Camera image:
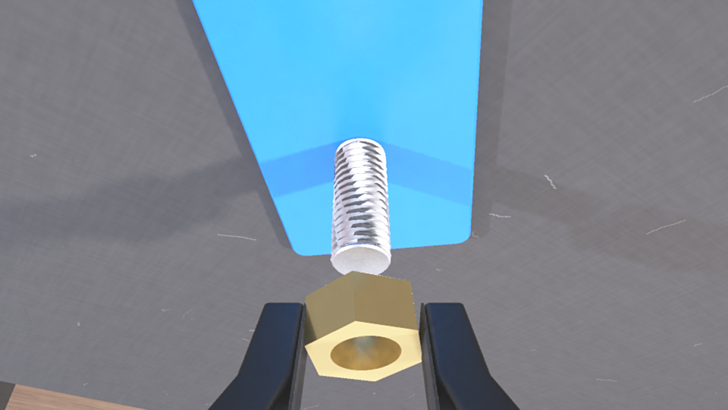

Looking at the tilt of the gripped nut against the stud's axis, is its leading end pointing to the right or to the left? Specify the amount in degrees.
Left, 3°
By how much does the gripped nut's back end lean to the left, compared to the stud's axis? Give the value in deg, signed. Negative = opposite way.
-3
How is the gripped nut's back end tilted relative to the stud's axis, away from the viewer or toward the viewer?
Toward
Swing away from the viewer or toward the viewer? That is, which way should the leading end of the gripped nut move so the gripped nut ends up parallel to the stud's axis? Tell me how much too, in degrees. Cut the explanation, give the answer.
Toward, 4°
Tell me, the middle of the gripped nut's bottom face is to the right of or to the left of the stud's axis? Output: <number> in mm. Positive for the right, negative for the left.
0.2
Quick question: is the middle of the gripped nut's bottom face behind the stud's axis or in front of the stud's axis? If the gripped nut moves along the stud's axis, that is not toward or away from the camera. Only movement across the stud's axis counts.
Behind
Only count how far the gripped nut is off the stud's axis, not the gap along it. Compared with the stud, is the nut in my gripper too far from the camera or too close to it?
It's too far from the camera.
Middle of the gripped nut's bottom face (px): (362, 304)
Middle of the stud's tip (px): (361, 262)
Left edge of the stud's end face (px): (333, 263)
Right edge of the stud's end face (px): (389, 262)
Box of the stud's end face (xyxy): [333, 246, 389, 277]
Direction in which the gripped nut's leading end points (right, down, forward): [-0.07, -0.72, 0.69]
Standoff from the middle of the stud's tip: 10.2 mm
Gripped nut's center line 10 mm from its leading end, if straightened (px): (362, 341)
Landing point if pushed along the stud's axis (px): (361, 269)
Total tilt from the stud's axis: 5°
